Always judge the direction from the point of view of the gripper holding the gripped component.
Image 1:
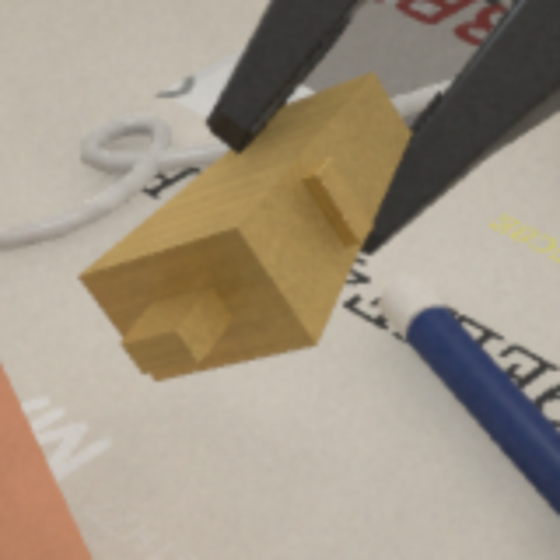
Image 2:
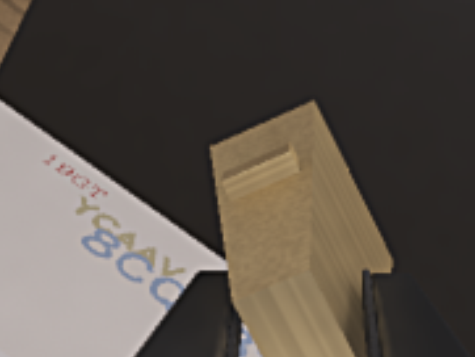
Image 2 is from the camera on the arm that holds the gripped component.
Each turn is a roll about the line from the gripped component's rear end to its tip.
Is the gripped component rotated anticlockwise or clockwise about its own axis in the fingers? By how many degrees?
25.6° anticlockwise
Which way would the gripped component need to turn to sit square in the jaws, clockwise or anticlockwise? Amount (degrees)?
25.6° clockwise
